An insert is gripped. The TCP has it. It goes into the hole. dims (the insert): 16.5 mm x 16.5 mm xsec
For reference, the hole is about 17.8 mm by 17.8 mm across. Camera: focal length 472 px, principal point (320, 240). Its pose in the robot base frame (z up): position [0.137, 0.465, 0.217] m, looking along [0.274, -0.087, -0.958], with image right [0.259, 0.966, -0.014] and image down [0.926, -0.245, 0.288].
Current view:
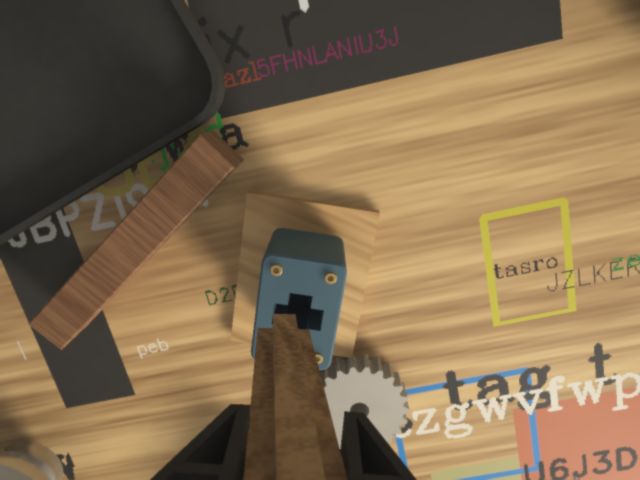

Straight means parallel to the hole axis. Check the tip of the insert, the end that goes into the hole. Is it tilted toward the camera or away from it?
Away from it

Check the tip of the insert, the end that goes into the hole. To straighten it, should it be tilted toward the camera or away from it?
Toward the camera

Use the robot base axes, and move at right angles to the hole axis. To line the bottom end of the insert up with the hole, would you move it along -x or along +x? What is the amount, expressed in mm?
2 mm +x

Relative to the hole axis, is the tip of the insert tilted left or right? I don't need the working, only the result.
Left

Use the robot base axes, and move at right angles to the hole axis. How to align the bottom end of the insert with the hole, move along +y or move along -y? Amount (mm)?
3 mm +y

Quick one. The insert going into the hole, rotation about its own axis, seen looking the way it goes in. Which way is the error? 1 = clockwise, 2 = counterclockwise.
2

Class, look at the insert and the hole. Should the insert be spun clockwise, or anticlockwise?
clockwise

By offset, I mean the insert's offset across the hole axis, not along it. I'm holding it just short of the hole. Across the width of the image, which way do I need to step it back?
To the right.

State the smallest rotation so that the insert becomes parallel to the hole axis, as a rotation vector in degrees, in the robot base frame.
[9, 8, 0]

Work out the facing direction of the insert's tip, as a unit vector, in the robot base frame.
[0.13, -0.15, -0.98]

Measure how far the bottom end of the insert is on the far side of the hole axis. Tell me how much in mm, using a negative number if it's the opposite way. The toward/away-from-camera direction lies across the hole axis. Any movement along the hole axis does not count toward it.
0
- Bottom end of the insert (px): (282, 339)
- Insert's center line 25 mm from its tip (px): (285, 369)
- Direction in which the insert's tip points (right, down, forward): [-0.10, -0.12, 0.99]
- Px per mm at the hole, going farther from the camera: 2.5
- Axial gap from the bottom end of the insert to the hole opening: 18 mm
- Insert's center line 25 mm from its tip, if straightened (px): (274, 384)
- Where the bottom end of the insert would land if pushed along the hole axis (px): (287, 314)
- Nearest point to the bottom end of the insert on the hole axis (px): (294, 342)
